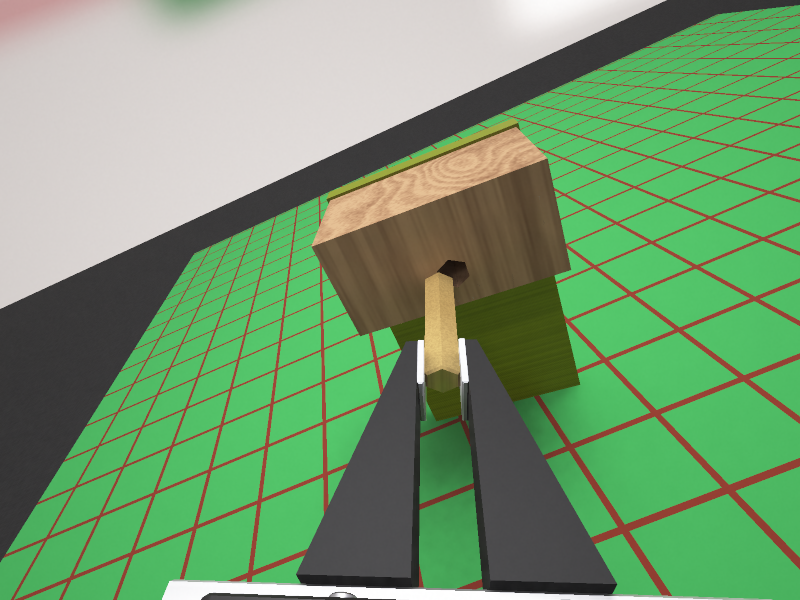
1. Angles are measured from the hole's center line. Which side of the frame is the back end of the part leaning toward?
Left
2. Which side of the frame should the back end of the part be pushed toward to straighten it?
Right
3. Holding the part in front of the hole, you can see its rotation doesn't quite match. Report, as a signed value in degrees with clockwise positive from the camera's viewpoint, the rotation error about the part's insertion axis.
+17 degrees
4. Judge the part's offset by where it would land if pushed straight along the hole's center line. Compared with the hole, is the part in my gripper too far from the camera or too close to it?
It's too far from the camera.
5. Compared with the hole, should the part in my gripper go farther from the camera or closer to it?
It should go closer to the camera.
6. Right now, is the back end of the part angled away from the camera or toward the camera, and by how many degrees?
Away from the camera, 4 degrees
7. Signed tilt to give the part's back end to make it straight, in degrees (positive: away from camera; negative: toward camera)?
-4°
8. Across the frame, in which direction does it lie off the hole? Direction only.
left
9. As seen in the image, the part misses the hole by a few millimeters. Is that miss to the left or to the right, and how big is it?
To the left, 5.7 mm
